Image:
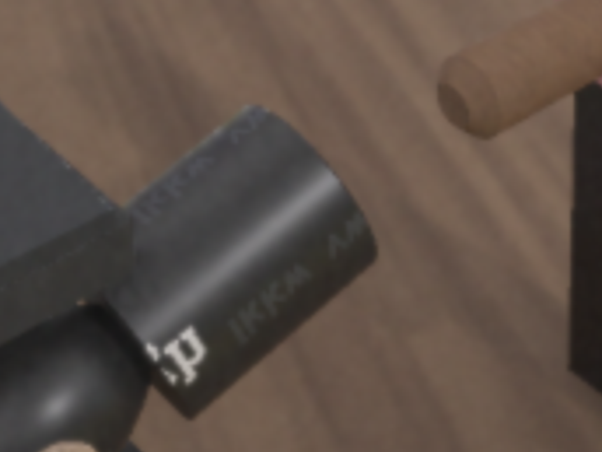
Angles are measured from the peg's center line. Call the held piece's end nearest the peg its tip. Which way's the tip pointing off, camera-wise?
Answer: Toward the camera.
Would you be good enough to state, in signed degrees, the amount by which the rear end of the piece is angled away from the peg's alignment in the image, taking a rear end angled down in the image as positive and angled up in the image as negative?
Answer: +11°
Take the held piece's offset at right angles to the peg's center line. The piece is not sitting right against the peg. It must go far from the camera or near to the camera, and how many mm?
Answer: Near to the camera, by 3.9 mm.
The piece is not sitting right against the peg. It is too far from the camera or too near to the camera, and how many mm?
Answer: Too far from the camera, by 3.9 mm.
